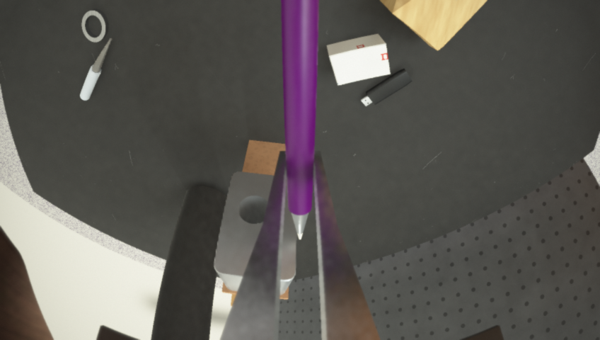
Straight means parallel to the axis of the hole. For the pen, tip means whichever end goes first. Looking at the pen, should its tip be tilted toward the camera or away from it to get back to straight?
away
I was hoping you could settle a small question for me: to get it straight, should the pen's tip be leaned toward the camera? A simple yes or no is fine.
No
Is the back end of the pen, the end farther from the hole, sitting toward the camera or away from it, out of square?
Away from it
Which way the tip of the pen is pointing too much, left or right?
It points too much to the right.
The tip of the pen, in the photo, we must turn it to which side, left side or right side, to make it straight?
left
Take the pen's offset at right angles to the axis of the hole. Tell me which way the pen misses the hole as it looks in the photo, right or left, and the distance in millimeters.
Right, 26.3 millimeters
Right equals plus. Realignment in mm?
-26.3 mm
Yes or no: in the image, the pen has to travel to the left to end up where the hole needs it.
Yes
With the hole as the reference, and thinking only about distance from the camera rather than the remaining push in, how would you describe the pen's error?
Closer to the camera than the target
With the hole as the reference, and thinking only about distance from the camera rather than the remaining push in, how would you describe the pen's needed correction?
Further from the camera
